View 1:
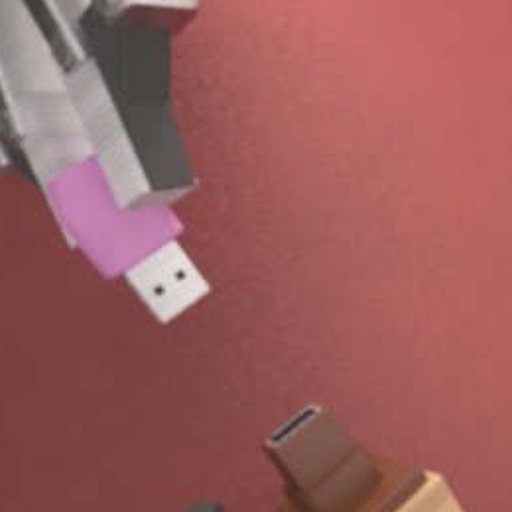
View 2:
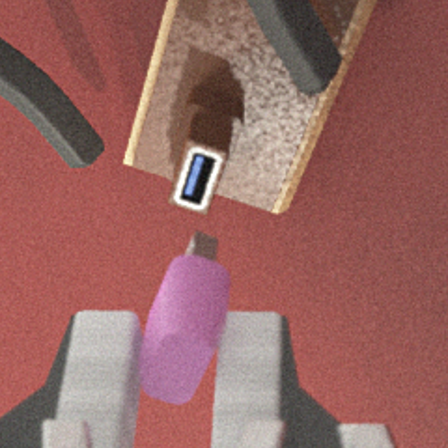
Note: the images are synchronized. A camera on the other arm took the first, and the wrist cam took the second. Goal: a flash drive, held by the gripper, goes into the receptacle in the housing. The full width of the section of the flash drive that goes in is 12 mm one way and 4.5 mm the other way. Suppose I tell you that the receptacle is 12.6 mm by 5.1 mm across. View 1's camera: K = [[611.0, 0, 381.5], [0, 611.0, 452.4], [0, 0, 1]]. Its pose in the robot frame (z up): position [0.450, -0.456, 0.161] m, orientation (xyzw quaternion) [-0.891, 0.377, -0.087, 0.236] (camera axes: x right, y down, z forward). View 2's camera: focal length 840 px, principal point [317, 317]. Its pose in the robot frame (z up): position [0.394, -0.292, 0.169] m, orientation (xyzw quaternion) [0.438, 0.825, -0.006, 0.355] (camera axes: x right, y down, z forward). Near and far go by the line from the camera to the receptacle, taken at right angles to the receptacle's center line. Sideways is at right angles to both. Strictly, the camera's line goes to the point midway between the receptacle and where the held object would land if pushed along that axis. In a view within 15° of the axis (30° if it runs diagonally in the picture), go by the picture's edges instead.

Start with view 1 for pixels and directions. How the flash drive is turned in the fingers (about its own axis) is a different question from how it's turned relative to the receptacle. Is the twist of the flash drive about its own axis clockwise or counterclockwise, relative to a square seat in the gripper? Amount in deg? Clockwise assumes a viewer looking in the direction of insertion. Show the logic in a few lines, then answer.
Across its leading end, its midline runs from [162, 324] to [208, 290]
Square in the fingers, that would run from [166, 322] to [203, 292]
So it's rolled about 24° clockwise
So: clockwise, 24°

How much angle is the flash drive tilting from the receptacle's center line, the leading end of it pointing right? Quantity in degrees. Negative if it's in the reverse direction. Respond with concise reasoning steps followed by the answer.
Leading end at [185, 306]
30 mm back along its center line: [81, 170]
If it were straight, that would be at [86, 167]
The difference has a component of 5.9 px left
At about 5.43 px/mm, that's 5.9 / 5.43 = 1.1 mm
Its back end leans asin(1.1 / 30) = 2° that way, so its leading end points right
So: +2

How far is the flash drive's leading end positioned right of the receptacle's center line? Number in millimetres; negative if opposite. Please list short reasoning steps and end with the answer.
Leading end at [185, 306], receptacle at [293, 425]
Gap along the axis ≈ 34.3 mm
Pushed straight in, it lands at [276, 434]
Its miss has a component of 19.0 px left
Scale that way ≈ 4.33 px/mm
Offset = 19.0 / 4.33 = 4.4 mm
So: -4.4

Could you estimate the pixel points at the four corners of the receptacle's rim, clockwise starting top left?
[268, 440], [308, 407], [318, 409], [277, 443]

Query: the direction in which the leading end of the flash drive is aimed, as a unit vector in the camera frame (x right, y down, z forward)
[0.50, 0.74, 0.45]

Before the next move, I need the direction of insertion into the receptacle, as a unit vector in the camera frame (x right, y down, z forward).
[0.48, 0.76, 0.44]

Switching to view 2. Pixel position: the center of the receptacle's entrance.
[197, 179]

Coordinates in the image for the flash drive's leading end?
[196, 259]

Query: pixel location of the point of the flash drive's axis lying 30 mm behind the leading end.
[177, 366]

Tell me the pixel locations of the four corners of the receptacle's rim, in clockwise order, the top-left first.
[194, 150], [217, 158], [200, 206], [178, 199]

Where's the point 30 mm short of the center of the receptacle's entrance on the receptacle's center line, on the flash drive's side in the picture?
[180, 258]

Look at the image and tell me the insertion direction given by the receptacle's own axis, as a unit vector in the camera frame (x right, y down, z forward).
[-0.01, -0.63, 0.78]

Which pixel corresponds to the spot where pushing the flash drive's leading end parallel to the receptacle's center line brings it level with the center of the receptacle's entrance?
[212, 167]

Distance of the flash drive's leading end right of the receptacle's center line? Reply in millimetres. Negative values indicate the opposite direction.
+2.7

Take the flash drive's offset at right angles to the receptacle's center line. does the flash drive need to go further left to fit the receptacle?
yes
